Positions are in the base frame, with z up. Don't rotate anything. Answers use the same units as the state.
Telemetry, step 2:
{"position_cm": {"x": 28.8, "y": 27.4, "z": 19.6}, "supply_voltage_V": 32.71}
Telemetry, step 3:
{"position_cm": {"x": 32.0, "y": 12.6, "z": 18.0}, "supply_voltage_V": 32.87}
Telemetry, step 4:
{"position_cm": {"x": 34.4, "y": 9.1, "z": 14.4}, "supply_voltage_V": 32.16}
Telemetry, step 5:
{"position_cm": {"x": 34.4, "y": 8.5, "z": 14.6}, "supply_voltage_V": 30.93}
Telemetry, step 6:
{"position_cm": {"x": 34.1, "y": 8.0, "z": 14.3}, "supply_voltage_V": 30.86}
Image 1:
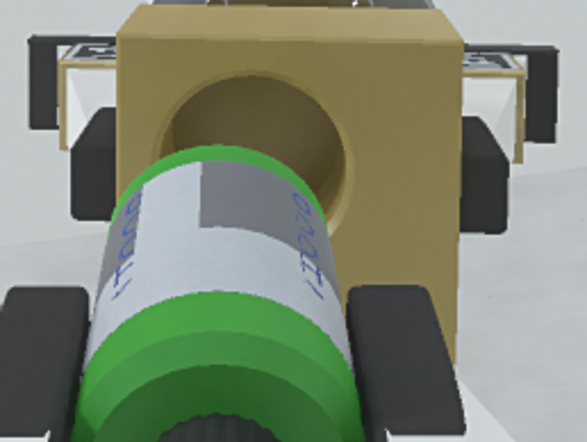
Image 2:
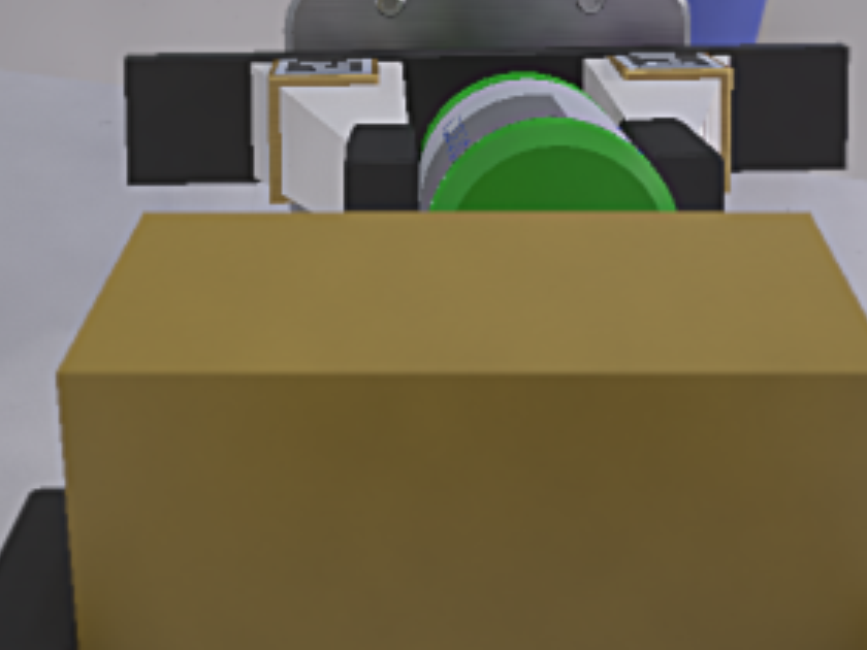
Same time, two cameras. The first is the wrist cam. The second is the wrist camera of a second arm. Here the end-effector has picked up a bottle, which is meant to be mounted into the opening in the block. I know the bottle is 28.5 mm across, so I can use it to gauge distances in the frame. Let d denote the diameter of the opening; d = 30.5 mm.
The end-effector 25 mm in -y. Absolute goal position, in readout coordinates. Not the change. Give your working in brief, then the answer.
Now at {"x": 34.1, "y": 8.0, "z": 14.3}
Move by {"x": 0.0, "y": -2.5, "z": 0.0}
x: 34.1 + 0.0 = 34.1
y: 8.0 - 2.5 = 5.5
z: 14.3 + 0.0 = 14.3
Final answer: {"x": 34.1, "y": 5.5, "z": 14.3}
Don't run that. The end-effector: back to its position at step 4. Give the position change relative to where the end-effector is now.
{"x": 0.3, "y": 1.1, "z": 0.1}
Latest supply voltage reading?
30.86 V
